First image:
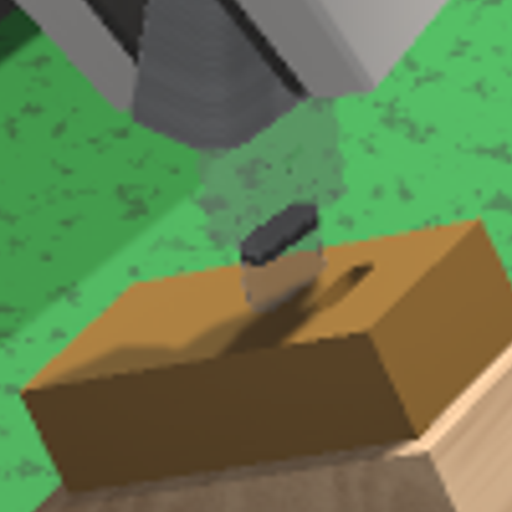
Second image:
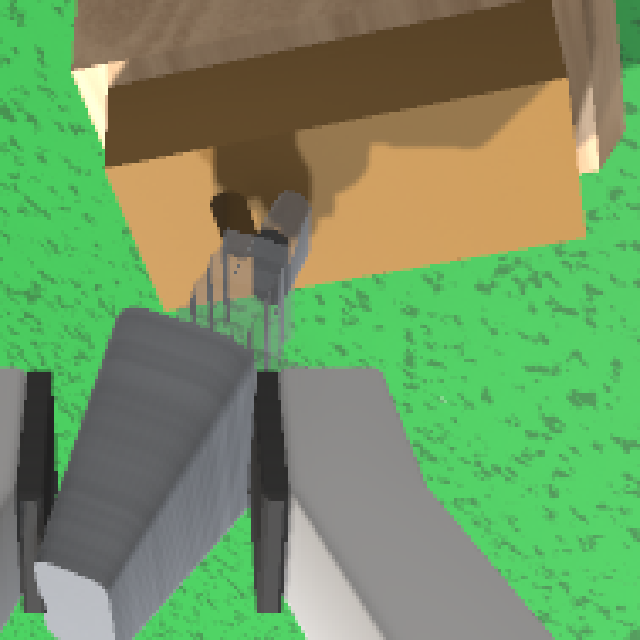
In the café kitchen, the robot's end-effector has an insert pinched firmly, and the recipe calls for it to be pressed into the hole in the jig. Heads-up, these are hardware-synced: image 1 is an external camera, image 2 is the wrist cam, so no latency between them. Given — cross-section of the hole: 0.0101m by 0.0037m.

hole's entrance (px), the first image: (339, 288)
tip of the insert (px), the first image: (285, 286)
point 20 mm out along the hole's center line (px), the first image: (254, 108)
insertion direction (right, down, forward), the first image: [0.43, 0.87, 0.24]
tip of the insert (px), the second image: (295, 223)
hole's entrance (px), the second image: (236, 225)
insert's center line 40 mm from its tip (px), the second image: (119, 535)
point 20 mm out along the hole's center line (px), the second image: (239, 379)
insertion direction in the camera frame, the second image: [0.02, -0.78, 0.63]
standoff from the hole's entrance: 1 mm
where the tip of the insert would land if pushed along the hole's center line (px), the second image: (294, 214)
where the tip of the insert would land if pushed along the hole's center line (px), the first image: (291, 297)

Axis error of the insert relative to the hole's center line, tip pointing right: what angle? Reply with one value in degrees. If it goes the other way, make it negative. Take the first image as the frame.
-15

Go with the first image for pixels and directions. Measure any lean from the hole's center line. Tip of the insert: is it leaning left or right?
Left.

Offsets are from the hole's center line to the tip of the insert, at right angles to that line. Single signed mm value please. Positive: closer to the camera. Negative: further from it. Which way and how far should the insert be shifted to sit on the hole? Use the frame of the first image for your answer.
4

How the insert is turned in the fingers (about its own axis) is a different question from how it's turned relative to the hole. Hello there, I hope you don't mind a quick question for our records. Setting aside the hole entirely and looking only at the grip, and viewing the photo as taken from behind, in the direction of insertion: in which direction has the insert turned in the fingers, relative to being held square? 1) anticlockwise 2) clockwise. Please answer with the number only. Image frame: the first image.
1

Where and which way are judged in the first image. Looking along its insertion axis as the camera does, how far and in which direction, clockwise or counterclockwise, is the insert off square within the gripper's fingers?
It's 4° counterclockwise off square in the fingers.

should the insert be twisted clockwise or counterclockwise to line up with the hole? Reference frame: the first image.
counterclockwise

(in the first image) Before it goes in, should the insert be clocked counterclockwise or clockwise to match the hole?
counterclockwise

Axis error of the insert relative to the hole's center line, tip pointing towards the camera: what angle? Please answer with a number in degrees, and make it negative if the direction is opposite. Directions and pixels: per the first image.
-20

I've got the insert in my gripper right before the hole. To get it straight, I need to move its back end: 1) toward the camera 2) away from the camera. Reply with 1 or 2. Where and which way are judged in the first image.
2

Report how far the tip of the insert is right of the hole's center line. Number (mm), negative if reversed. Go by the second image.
6

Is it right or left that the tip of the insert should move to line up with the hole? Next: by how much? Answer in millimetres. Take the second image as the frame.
left, 6 mm
